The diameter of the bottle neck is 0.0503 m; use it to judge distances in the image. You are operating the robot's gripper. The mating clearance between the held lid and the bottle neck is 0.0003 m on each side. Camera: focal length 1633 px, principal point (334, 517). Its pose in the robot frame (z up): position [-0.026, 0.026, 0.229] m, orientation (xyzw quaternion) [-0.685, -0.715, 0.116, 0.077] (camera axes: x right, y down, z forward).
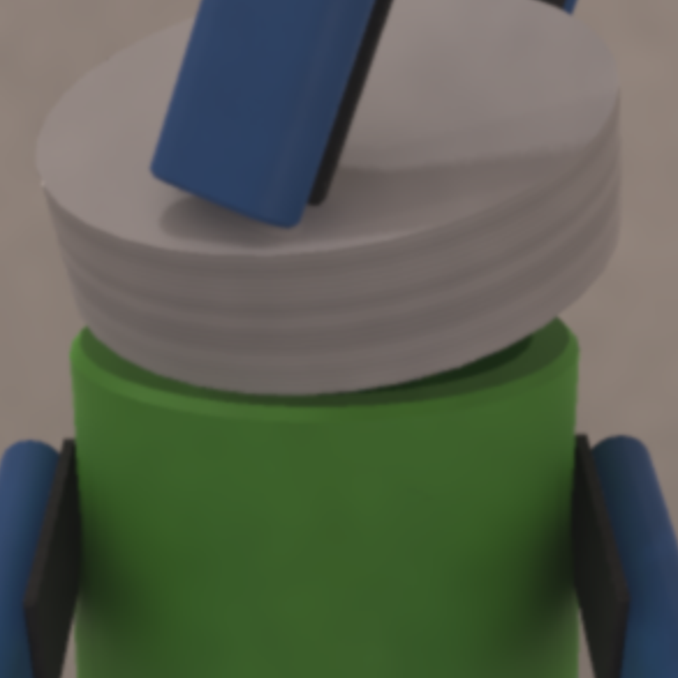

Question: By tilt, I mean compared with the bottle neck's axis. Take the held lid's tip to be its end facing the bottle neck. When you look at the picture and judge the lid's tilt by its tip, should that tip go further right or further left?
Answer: The tip should go further left.

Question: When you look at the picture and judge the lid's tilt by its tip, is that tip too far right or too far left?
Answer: The tip is too far right.

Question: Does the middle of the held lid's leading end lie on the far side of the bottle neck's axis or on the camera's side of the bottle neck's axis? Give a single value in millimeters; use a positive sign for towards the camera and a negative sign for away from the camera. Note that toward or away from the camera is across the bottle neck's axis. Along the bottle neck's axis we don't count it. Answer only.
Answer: -2

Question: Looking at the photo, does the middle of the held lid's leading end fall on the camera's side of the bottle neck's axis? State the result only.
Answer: No

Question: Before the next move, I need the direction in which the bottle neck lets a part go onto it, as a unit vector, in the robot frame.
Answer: [0.79, 0.01, -0.62]

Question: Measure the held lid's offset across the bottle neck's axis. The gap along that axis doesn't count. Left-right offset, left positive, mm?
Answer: -2 mm

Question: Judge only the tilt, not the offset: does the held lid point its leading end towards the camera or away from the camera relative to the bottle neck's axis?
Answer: Away

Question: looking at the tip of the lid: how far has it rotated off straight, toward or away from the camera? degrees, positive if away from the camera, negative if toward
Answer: +17°

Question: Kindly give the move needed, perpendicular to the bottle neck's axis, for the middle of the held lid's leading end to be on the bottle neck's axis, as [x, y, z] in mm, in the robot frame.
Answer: [1.4, -1.7, 1.7]

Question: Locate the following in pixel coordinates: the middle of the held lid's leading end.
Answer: (342, 233)

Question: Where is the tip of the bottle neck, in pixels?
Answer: (324, 329)

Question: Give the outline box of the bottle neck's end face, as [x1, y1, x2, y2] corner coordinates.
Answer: [79, 271, 569, 406]

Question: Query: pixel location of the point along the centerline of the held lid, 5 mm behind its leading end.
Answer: (336, 188)

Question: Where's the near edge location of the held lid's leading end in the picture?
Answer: (357, 392)

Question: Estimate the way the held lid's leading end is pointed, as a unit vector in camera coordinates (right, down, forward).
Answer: [0.13, 0.76, 0.64]

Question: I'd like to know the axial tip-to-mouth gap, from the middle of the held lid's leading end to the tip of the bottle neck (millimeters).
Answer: 9 mm

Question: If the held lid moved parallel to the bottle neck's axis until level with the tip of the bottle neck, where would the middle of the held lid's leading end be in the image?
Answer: (343, 324)

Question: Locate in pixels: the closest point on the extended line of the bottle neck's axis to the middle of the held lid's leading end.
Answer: (323, 238)

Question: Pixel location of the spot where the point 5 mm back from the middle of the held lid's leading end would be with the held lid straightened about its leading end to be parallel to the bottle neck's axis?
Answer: (342, 182)
